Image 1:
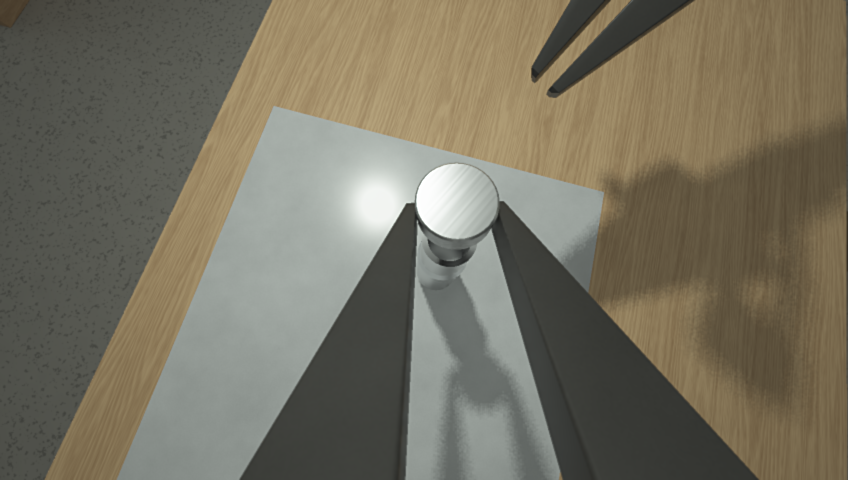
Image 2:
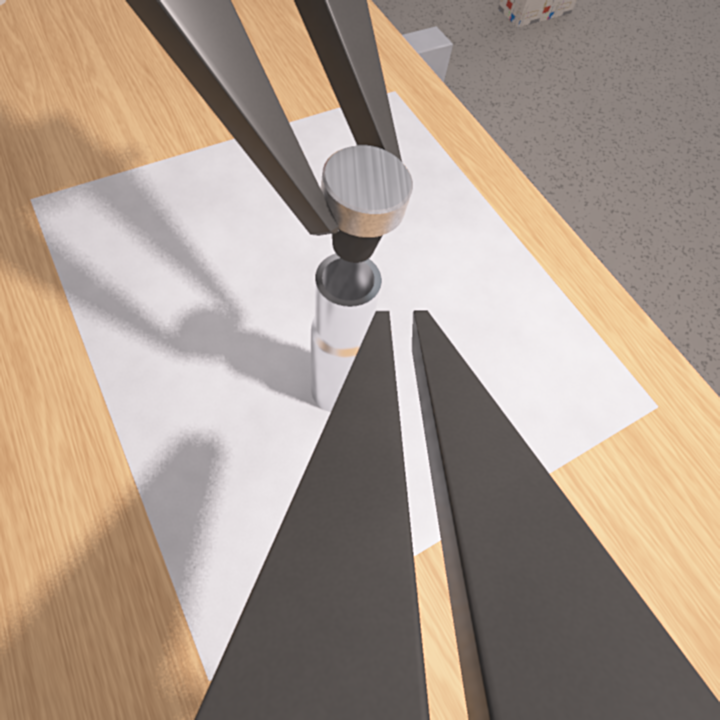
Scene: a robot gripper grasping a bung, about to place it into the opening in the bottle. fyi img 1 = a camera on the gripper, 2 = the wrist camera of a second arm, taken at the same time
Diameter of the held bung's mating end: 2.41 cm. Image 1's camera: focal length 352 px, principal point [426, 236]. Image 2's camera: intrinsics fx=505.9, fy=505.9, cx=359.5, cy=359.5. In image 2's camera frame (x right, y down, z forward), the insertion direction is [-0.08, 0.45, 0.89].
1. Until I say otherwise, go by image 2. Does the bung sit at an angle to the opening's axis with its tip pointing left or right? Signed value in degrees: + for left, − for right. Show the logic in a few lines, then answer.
Tip at [353, 245]
30 mm back along its center line: [364, 194]
If it were straight, that would be at [359, 194]
The difference has a component of 5.4 px right
At about 2.65 px/mm, that's 5.4 / 2.65 = 2.0 mm
Its rear end leans asin(2.0 / 30) = 4° that way, so its tip points left
=> 4

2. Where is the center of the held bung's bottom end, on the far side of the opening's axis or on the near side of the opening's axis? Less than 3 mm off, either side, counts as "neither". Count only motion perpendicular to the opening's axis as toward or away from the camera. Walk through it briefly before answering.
Image 2: tip at [353, 245], opening at [348, 278]
Image 1: tip at [452, 229], opening at [449, 239]
Let g be the gap along the axis, d the offset away from image 2's camera, and s the offset to the right in image 2
s ≈ 0.6 mm
In image 2 it looks 14.2 mm out along the axis: 0.59 g + 0.81 d = 14.2
In image 1 it looks 5.1 mm out along the axis: 0.24 g - 0.88 d + 0.41 s = 5.1
Solving: g = 23.0 mm, d = 0.8 mm
=> neither
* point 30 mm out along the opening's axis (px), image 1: [455, 225]
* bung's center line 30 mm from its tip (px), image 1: [455, 208]
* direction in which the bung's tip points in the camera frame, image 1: [0.02, 0.27, 0.96]
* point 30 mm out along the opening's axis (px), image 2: [353, 236]
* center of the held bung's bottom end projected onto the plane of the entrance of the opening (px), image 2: [349, 277]
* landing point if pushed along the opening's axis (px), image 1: [447, 239]

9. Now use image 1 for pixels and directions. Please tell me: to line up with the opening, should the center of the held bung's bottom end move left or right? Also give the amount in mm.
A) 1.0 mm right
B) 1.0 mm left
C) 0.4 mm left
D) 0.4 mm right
A
